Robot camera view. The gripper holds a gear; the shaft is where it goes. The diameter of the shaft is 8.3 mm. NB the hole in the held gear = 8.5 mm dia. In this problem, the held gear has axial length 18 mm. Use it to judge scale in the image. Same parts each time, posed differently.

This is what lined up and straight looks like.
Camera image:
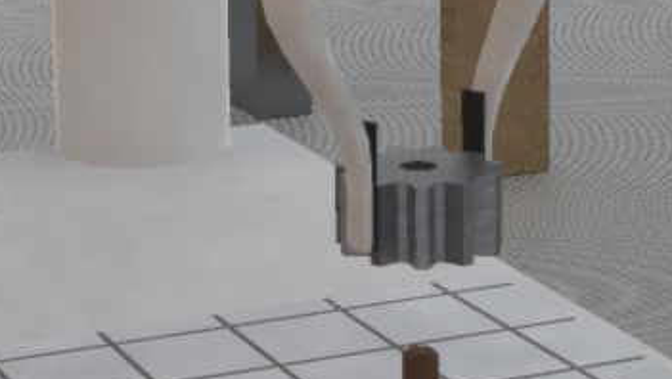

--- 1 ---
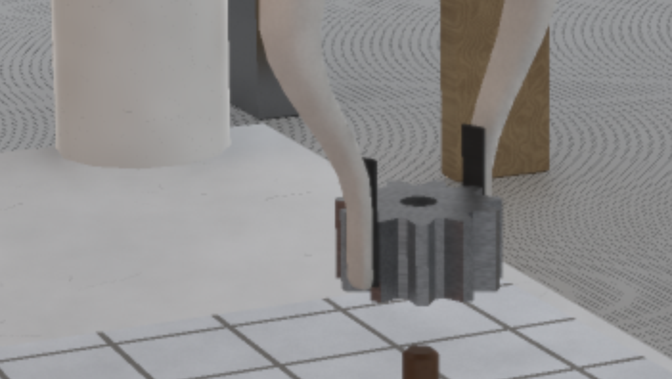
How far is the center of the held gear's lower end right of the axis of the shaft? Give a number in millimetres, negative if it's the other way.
0

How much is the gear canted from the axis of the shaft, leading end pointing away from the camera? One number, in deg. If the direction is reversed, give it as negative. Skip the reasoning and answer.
0

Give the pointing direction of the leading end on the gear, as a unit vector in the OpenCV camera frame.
[0.03, 0.99, 0.16]

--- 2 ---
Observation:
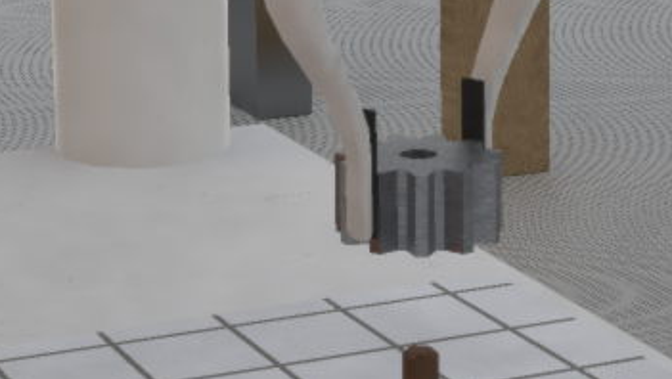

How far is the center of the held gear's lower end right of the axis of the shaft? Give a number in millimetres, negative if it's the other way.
0

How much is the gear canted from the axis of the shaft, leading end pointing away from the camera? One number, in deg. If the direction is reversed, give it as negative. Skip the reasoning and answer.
0

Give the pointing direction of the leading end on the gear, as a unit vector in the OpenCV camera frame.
[0.03, 0.99, 0.16]

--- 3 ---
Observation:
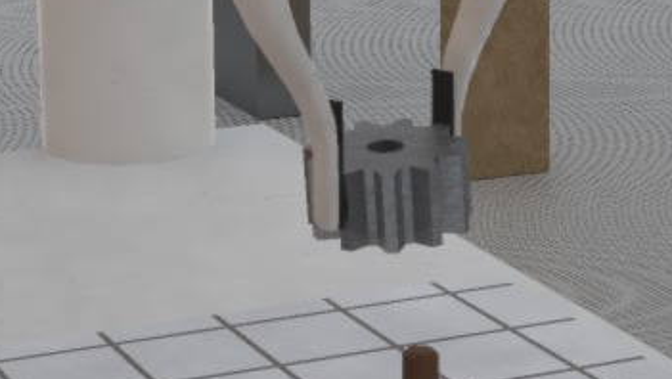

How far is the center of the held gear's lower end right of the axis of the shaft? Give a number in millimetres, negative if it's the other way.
-6

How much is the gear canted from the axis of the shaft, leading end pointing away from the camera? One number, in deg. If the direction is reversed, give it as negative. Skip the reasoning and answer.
6

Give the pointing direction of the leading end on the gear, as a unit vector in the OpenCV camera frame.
[0.09, 0.96, 0.25]

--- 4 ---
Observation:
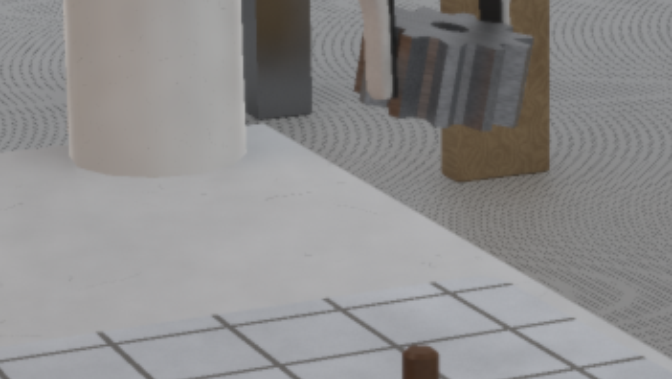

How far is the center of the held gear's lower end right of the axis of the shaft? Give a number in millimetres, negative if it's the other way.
4

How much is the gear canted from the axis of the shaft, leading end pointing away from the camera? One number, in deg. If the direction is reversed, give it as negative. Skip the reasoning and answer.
1

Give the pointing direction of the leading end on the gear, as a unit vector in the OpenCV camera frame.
[-0.14, 0.97, 0.19]

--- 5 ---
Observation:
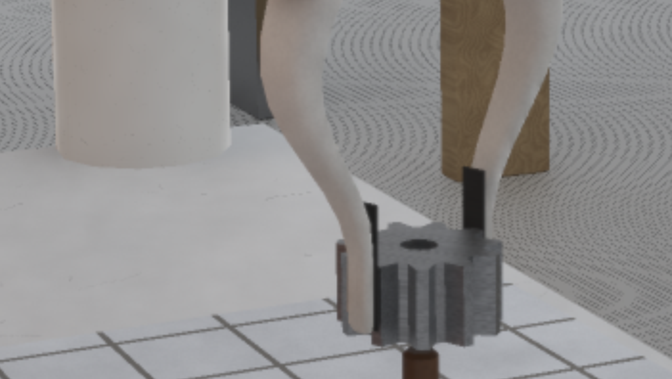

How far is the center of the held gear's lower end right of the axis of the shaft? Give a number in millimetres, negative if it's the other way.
0

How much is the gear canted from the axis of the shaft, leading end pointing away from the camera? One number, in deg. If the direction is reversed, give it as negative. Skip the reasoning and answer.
0

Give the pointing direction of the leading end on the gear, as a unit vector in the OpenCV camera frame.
[0.03, 0.99, 0.16]

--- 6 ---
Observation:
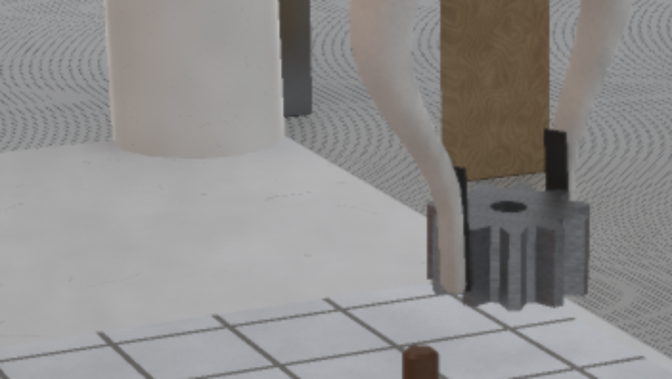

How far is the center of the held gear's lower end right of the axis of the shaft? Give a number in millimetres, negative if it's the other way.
20

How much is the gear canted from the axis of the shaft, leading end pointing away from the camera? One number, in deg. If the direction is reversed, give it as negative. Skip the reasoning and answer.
3

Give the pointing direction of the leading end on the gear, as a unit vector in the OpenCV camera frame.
[0.03, 0.98, 0.20]
